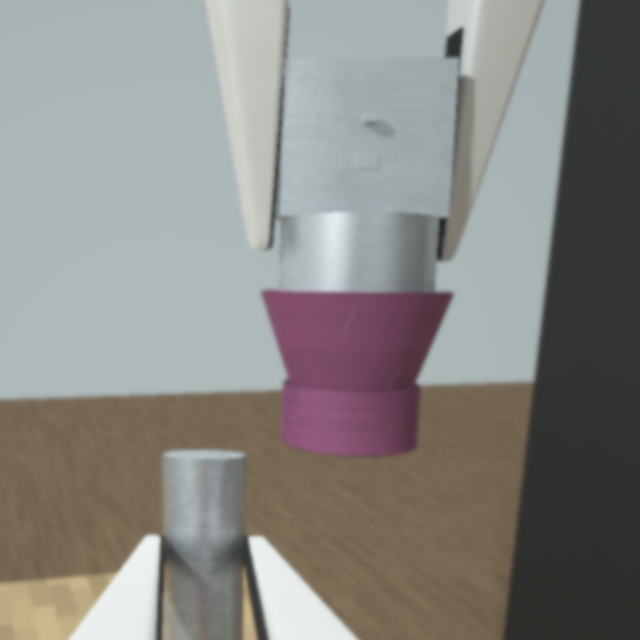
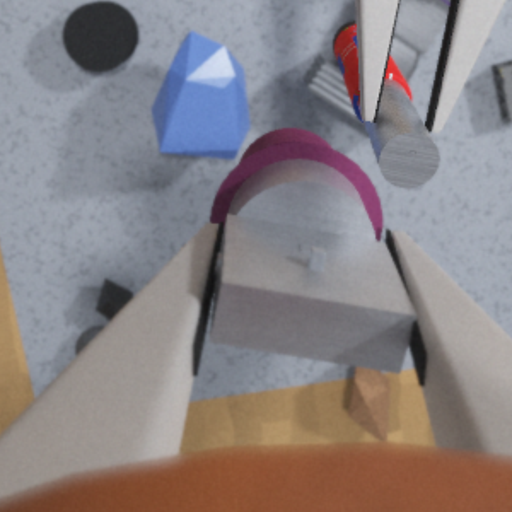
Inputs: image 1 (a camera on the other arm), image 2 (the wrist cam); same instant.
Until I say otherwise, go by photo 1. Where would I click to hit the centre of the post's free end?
(204, 454)
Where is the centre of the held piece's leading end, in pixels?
(347, 442)
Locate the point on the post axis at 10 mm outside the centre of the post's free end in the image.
(205, 392)
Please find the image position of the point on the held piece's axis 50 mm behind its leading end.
(362, 135)
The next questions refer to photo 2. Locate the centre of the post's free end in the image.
(409, 160)
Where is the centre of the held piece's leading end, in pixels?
(289, 178)
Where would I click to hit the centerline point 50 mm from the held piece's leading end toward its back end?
(307, 291)
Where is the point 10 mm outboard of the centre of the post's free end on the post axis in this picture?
(418, 181)
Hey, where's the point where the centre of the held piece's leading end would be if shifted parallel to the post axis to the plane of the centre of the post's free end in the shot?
(289, 175)
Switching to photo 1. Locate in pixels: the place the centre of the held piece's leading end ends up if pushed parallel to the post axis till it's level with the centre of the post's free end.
(347, 450)
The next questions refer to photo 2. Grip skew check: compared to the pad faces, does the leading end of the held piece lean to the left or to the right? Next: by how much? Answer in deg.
Left, 3°
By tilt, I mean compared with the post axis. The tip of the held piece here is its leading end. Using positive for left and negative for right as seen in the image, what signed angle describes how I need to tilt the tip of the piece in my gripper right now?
-3°
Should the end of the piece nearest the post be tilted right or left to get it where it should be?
right
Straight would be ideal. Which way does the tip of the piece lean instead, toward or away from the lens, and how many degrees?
Away from the lens, 6°
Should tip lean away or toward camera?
toward
